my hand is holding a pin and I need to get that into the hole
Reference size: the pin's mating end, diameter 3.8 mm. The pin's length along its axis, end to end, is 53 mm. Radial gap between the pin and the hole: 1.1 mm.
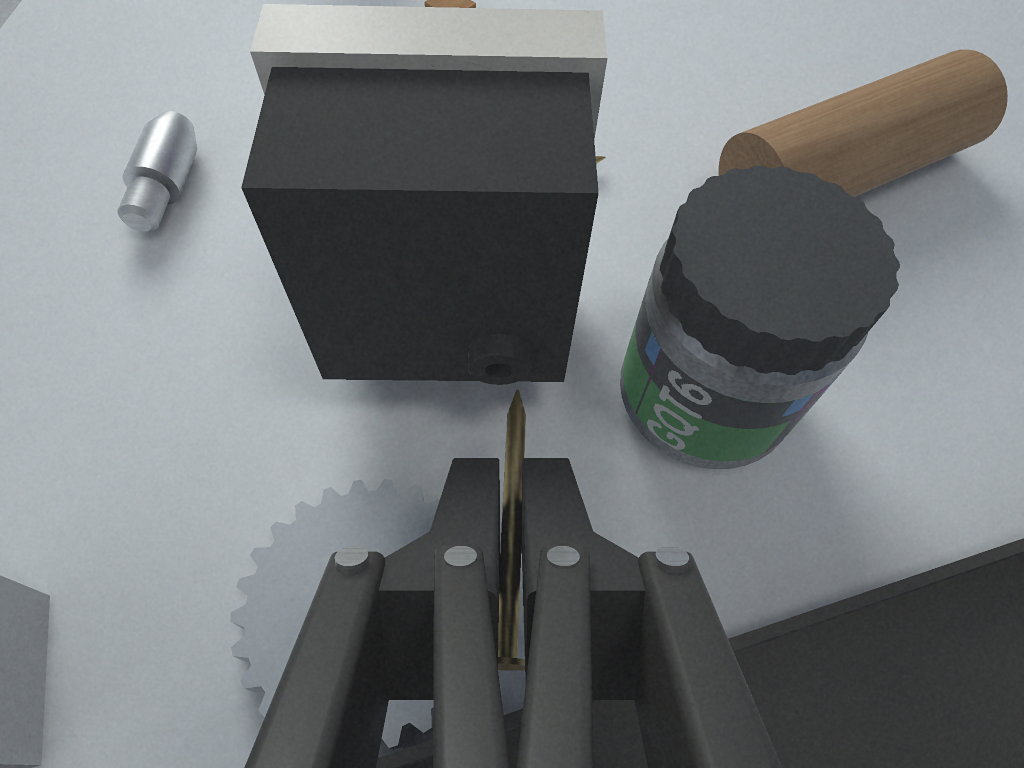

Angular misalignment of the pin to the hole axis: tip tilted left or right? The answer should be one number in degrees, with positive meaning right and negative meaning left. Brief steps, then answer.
Tip at x=517, y=390
50 mm back along its center line: x=506, y=646
If it were straight, that would be at x=519, y=646
The difference has a component of 12.4 px left
At about 5.84 px/mm, that's 12.4 / 5.84 = 2.1 mm
Its back end leans asin(2.1 / 50) = 2° that way, so its tip points right
Answer: +2
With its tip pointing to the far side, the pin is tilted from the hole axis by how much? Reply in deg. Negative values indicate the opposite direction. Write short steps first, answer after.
If it were straight, the pin would be seen about 62° from end-on
It's seen about 62° from end-on
Its back end leans 62 - 62 = 0°
Answer: 0
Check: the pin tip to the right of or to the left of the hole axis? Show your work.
Tip at x=517, y=390, hole at x=498, y=370
Gap along the axis ≈ 6.7 mm
Pushed straight in, it lands at x=517, y=361
Its miss has a component of 18.5 px right
Scale that way ≈ 4.7 px/mm
Offset = 18.5 / 4.7 = 3.9 mm
Answer: right
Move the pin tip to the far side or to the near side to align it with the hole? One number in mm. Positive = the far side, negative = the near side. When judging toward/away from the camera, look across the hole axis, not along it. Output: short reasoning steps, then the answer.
Tip at x=517, y=390, hole at x=498, y=370
Gap along the axis ≈ 6.7 mm
Pushed straight in, it lands at x=517, y=361
Its miss has a component of 8.7 px to the near side
Scale that way ≈ 2.37 px/mm
Offset = 8.7 / 2.37 = 3.7 mm
Answer: +3.7
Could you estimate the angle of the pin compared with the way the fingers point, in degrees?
38
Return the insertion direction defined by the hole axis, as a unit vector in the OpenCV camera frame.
[0.00, -0.87, 0.49]
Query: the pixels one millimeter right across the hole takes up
4.6
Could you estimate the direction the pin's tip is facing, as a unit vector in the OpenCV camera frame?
[0.04, -0.87, 0.49]
